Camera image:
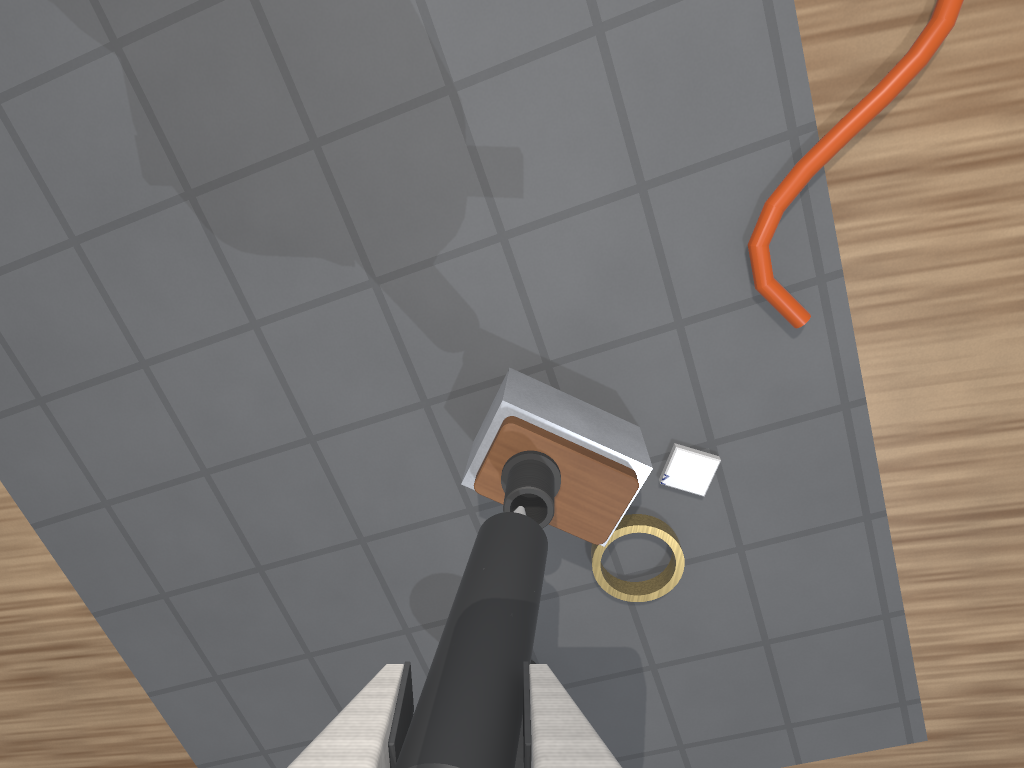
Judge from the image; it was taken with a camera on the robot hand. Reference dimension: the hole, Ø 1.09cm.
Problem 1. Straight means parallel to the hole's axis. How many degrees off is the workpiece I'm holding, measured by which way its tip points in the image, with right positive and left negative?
5°
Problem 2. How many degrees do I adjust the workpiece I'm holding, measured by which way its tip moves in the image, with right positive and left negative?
-5°
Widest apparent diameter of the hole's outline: 38 px
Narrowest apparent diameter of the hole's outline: 33 px
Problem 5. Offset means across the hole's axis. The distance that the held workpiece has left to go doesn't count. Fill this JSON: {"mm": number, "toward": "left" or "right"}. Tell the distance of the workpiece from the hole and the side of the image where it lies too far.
{"mm": 2.2, "toward": "left"}
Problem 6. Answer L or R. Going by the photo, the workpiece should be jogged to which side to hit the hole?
R
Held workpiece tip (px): (520, 509)
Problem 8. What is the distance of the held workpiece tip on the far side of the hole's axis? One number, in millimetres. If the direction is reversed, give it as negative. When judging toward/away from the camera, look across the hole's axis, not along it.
-1.9
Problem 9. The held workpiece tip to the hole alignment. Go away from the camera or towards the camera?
Away
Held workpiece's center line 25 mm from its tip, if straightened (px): (515, 563)
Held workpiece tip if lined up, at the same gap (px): (528, 515)
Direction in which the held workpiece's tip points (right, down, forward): [0.14, -0.32, 0.94]
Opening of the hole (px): (528, 510)
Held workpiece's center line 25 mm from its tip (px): (507, 561)
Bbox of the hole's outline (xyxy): [509, 493, 547, 526]
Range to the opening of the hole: 18.1 cm
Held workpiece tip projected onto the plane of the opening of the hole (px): (521, 503)
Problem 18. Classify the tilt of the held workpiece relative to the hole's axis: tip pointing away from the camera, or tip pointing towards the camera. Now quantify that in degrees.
1° away
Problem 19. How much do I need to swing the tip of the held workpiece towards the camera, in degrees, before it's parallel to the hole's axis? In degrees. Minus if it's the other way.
1
